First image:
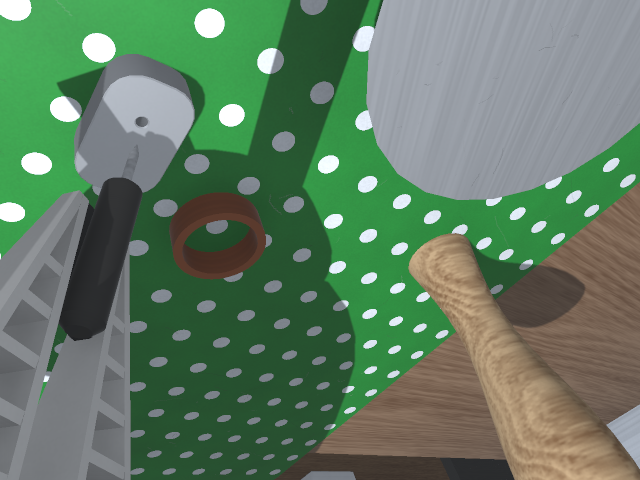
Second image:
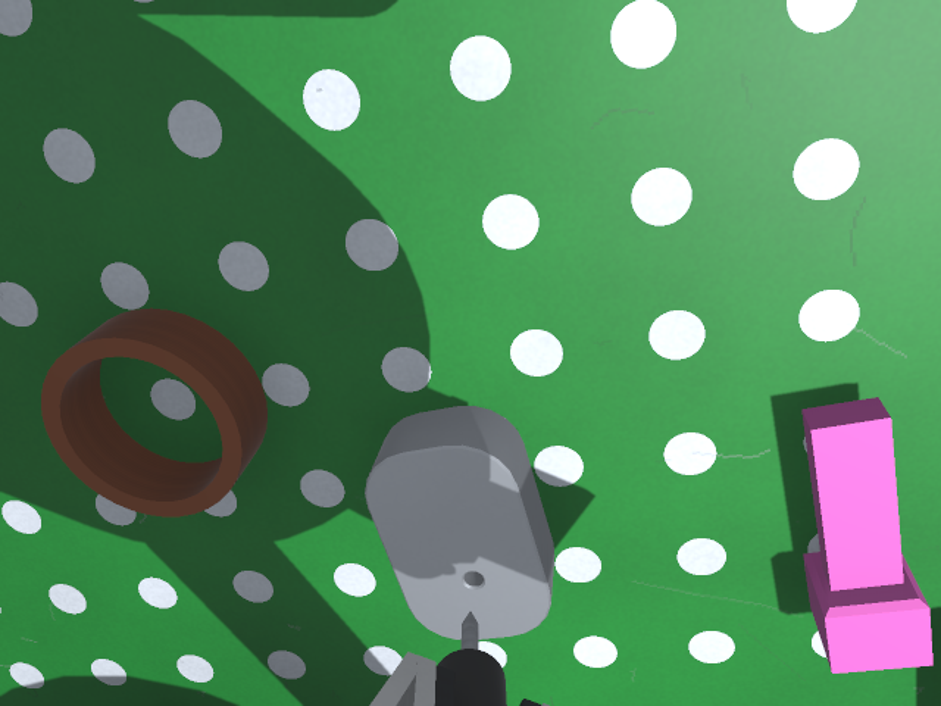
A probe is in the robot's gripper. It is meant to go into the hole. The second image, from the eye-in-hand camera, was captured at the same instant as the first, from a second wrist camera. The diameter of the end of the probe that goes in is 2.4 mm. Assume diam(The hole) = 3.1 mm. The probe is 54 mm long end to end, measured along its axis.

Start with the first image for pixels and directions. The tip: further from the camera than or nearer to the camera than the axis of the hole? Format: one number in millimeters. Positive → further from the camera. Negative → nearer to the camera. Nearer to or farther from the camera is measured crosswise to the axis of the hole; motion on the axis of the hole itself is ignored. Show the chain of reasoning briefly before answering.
The first image: tip at (137, 145), hole at (142, 122)
The second image: tip at (470, 612), hole at (473, 580)
Let g be the gap along the axis, d the offset away from the first image's camera, and s the offset to the right in the first image
s ≈ -2.0 mm
In the first image it looks 5.4 mm out along the axis: 0.54 g + 0.84 d + 0.01 s = 5.4
In the second image it looks 4.5 mm out along the axis: 0.69 g - 0.43 d + 0.59 s = 4.5
Solving: g = 8.7 mm, d = 0.8 mm
=> 0.8
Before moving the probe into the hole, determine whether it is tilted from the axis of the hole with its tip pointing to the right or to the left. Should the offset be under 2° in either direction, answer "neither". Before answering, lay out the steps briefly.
Tip at (137, 145)
50 mm back along its center line: (84, 313)
If it were straight, that would be at (157, 295)
The difference has a component of 77.1 px to the left
At about 5.51 px/mm, that's 77.1 / 5.51 = 14.0 mm
Its back end leans asin(14.0 / 50) = 16° that way, so its tip points to the right
=> Right
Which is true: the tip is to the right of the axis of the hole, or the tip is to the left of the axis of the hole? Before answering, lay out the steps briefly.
Tip at (137, 145), hole at (142, 122)
Gap along the axis ≈ 8.8 mm
Pushed straight in, it lands at (134, 125)
Its miss has a component of 7.9 px to the left
Scale that way ≈ 3.97 px/mm
Offset = 7.9 / 3.97 = 2.0 mm
=> Left
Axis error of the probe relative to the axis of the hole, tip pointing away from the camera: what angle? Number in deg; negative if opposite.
-6
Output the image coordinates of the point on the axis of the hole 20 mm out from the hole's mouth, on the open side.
(149, 168)
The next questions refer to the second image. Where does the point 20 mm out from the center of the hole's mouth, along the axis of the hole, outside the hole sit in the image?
(452, 684)
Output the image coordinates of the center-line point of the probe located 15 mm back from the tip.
(469, 674)
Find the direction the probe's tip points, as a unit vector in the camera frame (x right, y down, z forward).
[0.01, -0.21, 0.98]
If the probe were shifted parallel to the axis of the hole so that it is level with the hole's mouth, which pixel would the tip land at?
(478, 571)
